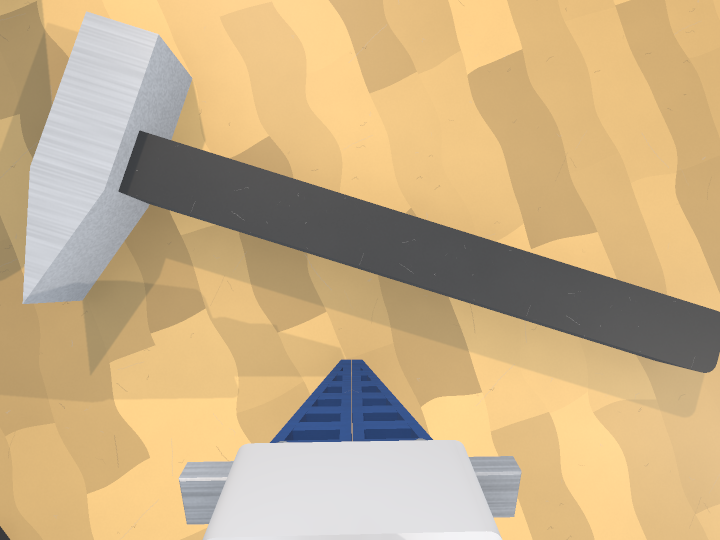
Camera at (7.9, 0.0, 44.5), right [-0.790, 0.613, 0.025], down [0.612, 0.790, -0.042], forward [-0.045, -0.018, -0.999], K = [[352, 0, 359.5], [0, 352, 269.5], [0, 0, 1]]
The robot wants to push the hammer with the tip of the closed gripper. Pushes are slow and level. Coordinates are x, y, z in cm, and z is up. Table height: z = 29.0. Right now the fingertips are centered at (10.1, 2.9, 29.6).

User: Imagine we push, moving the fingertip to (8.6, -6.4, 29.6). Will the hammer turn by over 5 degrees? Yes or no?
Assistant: Yes
